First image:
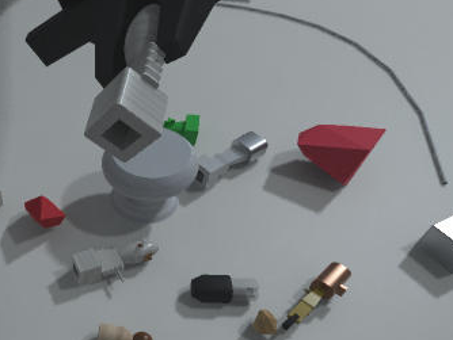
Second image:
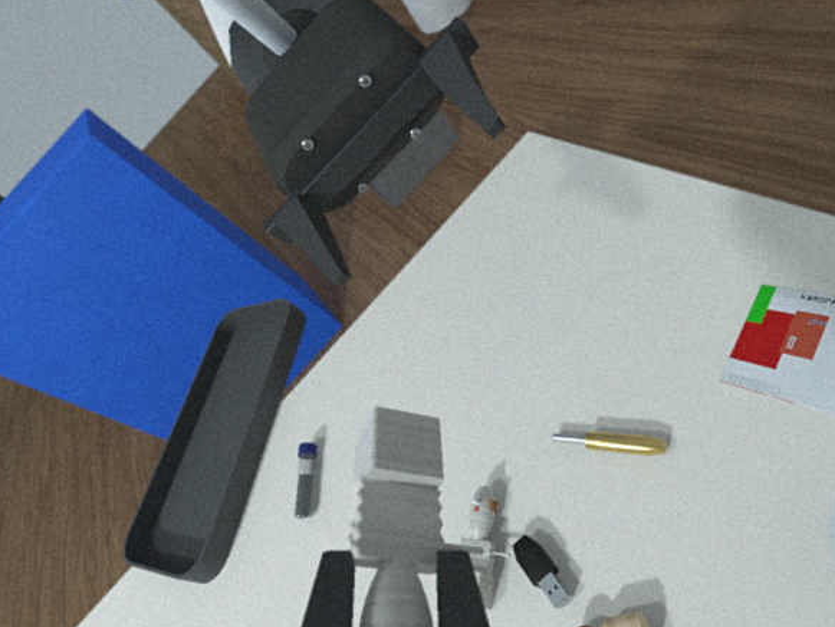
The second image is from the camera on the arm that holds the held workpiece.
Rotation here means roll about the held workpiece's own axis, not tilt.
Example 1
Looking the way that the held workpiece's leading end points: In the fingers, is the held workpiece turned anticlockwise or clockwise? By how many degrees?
18° clockwise
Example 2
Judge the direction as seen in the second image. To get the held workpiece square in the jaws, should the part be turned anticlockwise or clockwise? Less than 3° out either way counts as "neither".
Anticlockwise
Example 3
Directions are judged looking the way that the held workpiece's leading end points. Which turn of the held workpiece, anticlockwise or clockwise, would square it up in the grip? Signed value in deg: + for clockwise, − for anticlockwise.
-18
